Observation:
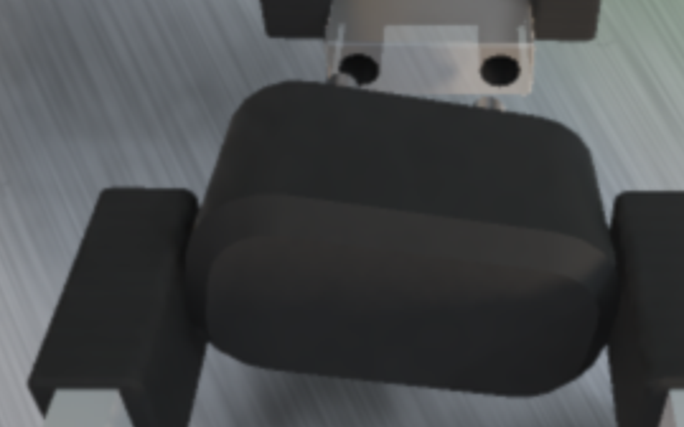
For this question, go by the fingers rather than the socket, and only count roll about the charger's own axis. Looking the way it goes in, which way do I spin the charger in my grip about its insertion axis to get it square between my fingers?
Counterclockwise

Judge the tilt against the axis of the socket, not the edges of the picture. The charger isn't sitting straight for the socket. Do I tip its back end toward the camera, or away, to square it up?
Away

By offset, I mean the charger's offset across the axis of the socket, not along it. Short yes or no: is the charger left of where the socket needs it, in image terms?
Yes

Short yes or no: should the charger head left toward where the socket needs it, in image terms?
No

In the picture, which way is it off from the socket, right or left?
left

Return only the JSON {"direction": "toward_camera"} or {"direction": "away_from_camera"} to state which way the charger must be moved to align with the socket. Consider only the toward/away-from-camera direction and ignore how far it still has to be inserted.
{"direction": "away_from_camera"}

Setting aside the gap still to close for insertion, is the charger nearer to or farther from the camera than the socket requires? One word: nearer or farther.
nearer

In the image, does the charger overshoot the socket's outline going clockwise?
Yes.
